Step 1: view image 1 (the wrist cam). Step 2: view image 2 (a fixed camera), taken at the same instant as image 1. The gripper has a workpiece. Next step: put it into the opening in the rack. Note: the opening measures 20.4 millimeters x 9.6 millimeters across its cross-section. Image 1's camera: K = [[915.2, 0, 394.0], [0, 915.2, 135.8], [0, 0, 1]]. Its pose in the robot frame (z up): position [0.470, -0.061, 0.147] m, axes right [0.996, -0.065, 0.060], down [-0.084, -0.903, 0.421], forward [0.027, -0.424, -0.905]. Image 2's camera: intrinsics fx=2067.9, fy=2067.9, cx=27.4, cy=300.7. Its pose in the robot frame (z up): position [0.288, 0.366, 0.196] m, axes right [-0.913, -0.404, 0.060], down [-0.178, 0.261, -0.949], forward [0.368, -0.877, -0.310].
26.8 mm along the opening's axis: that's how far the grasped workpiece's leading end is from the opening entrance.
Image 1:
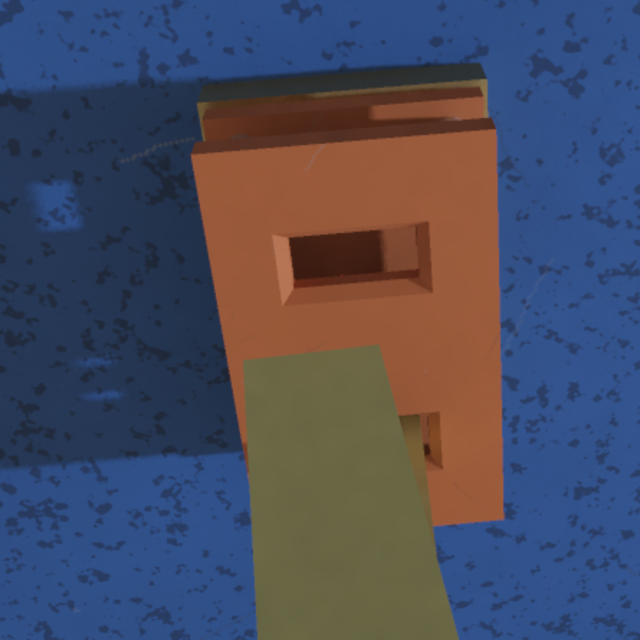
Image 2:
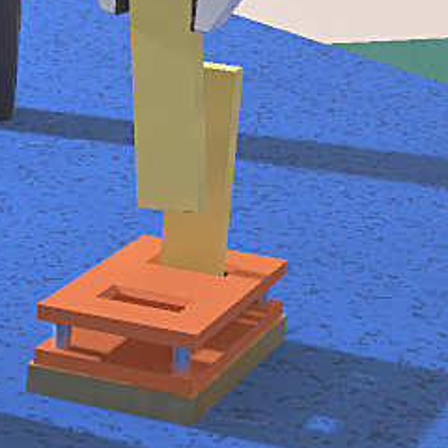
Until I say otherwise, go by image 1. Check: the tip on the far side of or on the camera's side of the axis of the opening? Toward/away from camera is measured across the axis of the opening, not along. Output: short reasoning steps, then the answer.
Image 1: tip at [312, 371], opening at [354, 264]
Image 2: tip at [172, 207], opening at [145, 298]
Let g be the gap along the axis, d the offset away from image 1's camera, and s the offset to the right in image 1
s ≈ -5.9 mm
In image 1 it looks 13.6 mm out along the axis: 0.54 g + 0.84 d + 0.03 s = 13.6
In image 2 it looks 24.5 mm out along the axis: 0.95 g + 0.28 d + 0.13 s = 24.5
Solving: g = 26.9 mm, d = -0.9 mm
Answer: Camera's side

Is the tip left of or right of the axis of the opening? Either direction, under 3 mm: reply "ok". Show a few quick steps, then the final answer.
Tip at [312, 371], opening at [354, 264]
Gap along the axis ≈ 26.8 mm
Pushed straight in, it lands at [316, 259]
Its miss has a component of 38.0 px left
Scale that way ≈ 6.4 px/mm
Offset = 38.0 / 6.4 = 5.9 mm
Answer: Left

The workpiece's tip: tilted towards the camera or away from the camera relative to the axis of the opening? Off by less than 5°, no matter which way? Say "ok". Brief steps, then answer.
If it were straight, the workpiece would be seen about 39° from end-on
It's seen about 39° from end-on
Its rear end leans 39 - 39 = 0°
Answer: ok

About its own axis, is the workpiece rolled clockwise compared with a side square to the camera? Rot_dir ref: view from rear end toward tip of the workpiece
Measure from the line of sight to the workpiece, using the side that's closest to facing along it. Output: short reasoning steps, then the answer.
Across its tip, its midline runs from [244, 380] to [379, 364]
Square to the camera, that would run from [245, 384] to [378, 359]
So it's rolled about 5° clockwise
Answer: Yes

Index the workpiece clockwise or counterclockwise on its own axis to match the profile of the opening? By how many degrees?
Counterclockwise, 4°

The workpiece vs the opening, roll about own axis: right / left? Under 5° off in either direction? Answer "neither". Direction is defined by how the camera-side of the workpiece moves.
neither
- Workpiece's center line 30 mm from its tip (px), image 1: [342, 563]
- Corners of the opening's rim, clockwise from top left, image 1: [286, 244], [417, 232], [420, 284], [292, 295]
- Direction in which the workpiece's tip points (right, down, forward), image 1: [-0.18, -0.41, 0.89]
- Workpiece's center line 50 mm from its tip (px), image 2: [165, 20]
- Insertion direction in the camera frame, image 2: [-0.06, 0.95, 0.31]
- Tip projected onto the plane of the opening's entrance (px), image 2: [164, 303]

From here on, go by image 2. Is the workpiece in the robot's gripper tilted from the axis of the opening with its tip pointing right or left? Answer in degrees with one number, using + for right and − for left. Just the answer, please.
7
